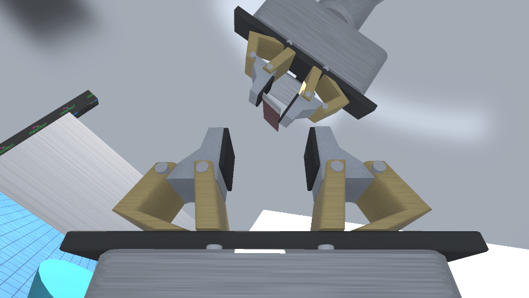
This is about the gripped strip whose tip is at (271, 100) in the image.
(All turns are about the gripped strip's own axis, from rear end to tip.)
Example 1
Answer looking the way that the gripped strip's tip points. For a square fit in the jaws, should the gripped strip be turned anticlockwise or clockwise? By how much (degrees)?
clockwise, 11°
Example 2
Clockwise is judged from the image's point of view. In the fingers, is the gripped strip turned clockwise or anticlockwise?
clockwise
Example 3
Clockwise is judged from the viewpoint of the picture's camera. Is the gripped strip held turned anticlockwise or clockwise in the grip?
clockwise
